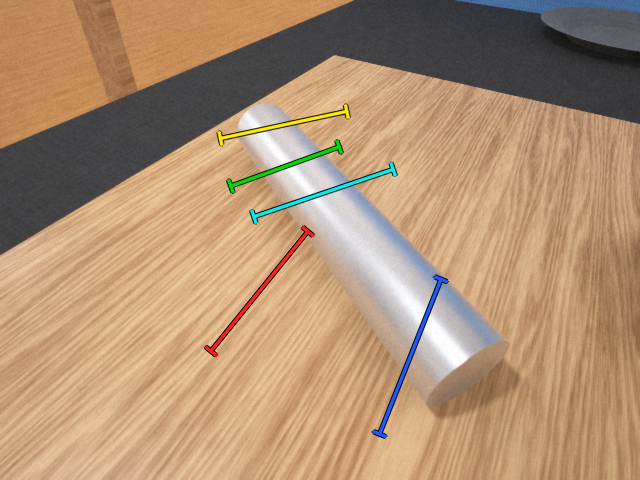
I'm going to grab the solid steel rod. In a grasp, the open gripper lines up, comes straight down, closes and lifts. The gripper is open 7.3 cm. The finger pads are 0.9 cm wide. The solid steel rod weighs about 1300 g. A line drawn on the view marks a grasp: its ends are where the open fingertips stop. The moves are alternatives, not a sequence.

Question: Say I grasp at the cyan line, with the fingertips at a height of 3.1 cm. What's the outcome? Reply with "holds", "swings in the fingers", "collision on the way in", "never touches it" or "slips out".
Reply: slips out

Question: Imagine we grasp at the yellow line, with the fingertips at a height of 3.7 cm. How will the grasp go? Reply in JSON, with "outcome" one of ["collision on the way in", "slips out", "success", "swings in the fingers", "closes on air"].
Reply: {"outcome": "closes on air"}
